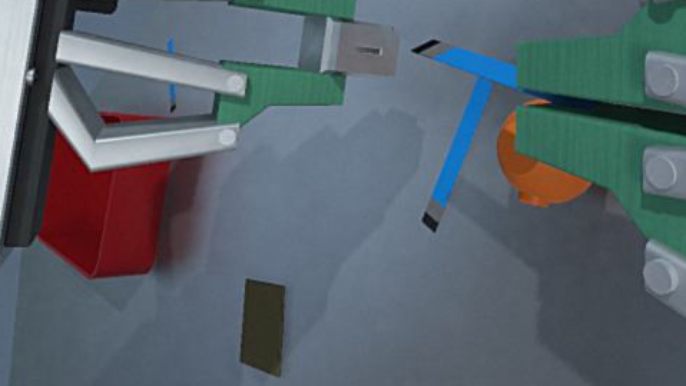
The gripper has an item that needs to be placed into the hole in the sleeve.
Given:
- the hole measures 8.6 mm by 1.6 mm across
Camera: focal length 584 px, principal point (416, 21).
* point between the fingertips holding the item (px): (555, 94)
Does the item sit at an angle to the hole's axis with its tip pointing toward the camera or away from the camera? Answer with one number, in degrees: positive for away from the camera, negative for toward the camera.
0
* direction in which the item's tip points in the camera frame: [-0.56, -0.16, 0.81]
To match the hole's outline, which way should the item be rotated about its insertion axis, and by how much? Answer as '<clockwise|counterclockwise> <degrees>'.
clockwise 30
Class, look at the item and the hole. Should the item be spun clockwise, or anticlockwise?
clockwise
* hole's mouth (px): (369, 50)
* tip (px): (422, 45)
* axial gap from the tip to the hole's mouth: 26.6 mm
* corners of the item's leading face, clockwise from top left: (410, 49), (433, 39), (433, 40), (411, 51)
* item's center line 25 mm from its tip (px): (483, 66)
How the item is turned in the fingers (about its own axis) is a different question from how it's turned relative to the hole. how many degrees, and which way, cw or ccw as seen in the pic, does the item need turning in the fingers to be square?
23° cw
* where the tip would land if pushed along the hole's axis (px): (371, 40)
